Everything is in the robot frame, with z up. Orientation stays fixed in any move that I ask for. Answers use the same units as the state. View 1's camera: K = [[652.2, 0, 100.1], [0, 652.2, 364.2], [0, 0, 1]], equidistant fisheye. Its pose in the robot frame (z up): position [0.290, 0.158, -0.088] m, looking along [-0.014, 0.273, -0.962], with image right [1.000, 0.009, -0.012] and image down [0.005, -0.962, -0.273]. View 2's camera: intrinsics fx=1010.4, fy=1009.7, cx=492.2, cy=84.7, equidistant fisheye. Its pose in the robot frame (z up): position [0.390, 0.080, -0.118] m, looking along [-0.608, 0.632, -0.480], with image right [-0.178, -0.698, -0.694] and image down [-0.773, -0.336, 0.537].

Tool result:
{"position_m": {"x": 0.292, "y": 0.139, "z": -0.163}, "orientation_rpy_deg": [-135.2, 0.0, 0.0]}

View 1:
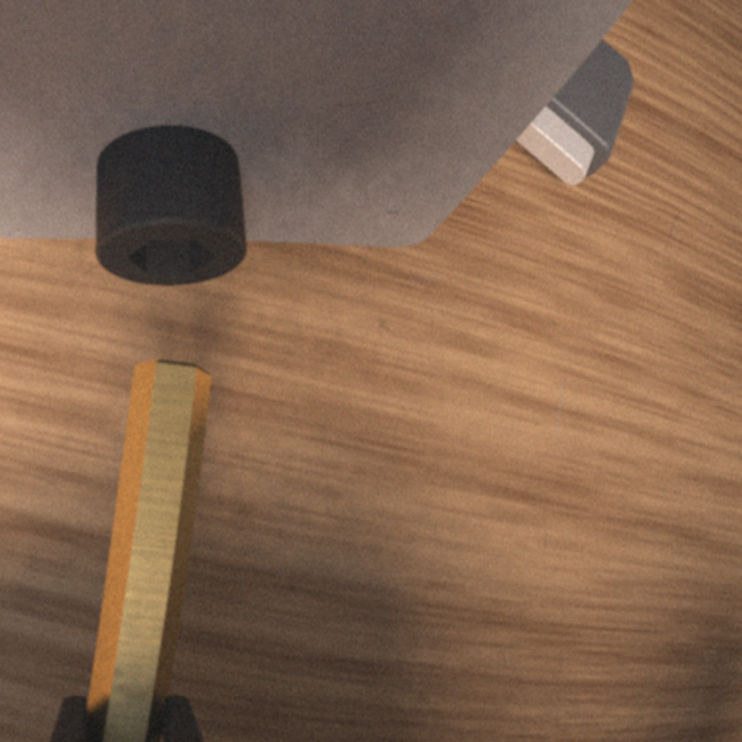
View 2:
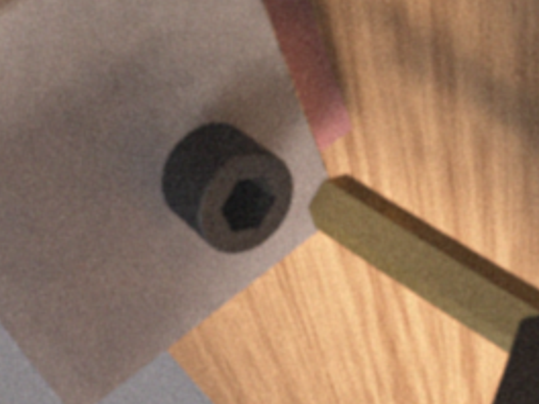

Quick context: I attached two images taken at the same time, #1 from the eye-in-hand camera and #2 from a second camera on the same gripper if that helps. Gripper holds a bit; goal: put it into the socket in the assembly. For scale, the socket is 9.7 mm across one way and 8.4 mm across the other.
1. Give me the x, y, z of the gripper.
{"x": 0.292, "y": 0.139, "z": -0.163}
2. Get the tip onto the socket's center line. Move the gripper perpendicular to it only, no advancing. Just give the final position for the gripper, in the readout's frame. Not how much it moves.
{"x": 0.291, "y": 0.139, "z": -0.155}
